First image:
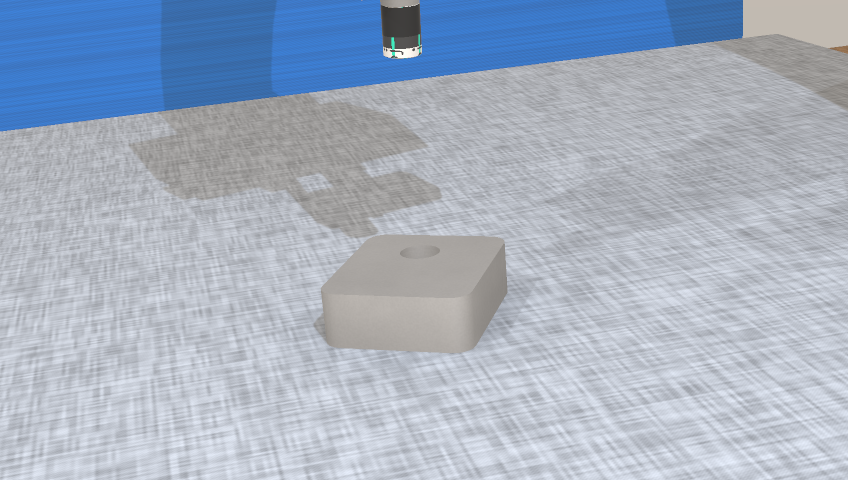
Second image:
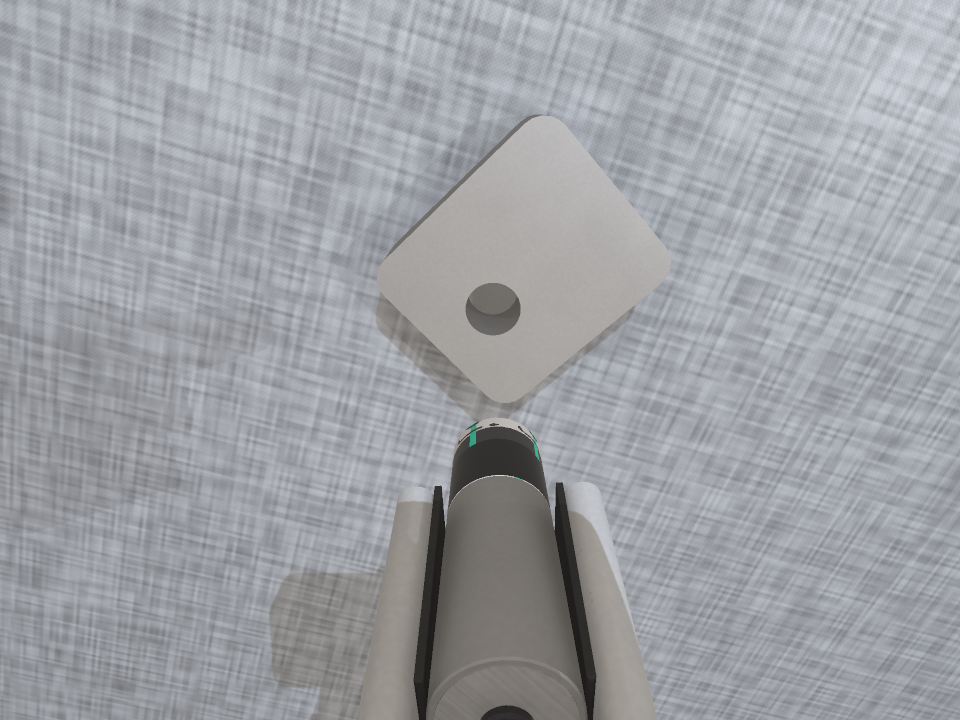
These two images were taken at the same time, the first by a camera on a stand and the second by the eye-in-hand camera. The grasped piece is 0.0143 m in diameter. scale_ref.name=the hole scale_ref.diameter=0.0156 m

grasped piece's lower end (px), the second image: (496, 456)
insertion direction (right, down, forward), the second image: [0.00, -0.38, 0.92]
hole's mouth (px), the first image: (420, 251)

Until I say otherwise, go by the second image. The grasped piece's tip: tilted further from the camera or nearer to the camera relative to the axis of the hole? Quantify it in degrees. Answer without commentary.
further, 4°

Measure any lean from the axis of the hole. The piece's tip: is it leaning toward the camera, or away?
away
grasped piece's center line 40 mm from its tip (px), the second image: (503, 638)
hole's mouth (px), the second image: (493, 309)
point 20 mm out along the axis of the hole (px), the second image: (493, 334)
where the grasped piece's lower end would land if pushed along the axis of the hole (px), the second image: (493, 311)

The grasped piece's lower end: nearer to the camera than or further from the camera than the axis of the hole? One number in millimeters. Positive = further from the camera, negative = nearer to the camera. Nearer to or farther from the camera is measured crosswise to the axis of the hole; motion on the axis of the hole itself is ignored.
0.5

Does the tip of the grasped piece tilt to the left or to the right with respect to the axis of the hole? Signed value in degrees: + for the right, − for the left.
0
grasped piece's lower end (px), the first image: (402, 54)
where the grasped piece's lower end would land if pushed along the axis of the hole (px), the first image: (419, 251)
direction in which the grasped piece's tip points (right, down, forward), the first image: [0.05, 0.92, 0.38]
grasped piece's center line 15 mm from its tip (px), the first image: (400, 14)
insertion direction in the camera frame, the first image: [0.08, 0.94, 0.32]
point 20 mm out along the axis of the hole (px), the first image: (415, 202)

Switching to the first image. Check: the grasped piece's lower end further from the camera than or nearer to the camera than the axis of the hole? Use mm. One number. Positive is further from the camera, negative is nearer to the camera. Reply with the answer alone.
0.4
